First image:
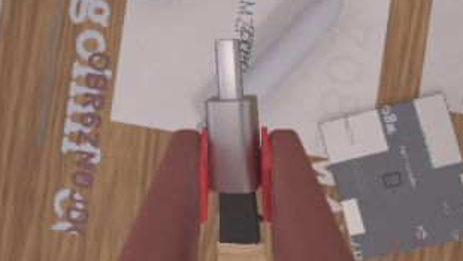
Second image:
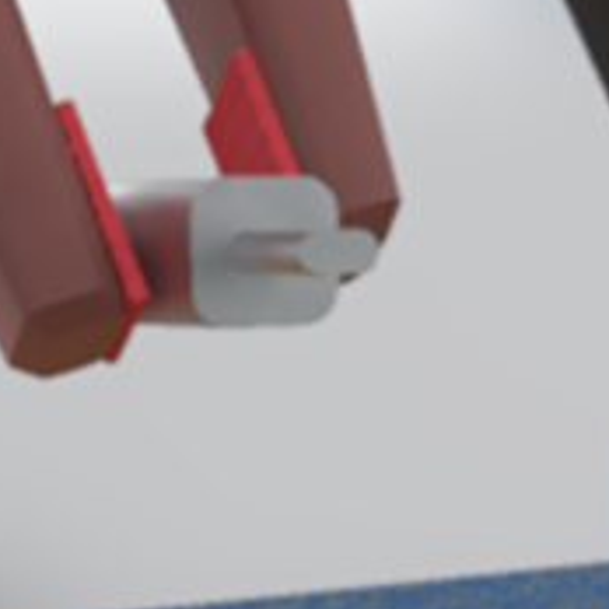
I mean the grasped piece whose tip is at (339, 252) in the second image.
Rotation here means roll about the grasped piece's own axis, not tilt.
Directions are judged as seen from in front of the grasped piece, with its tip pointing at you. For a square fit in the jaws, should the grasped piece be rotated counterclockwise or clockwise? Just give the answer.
counterclockwise
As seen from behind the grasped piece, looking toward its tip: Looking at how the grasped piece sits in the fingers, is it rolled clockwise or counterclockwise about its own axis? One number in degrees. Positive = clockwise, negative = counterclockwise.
-15.2
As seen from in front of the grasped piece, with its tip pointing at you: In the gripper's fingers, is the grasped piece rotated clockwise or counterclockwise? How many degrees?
clockwise, 15.2°
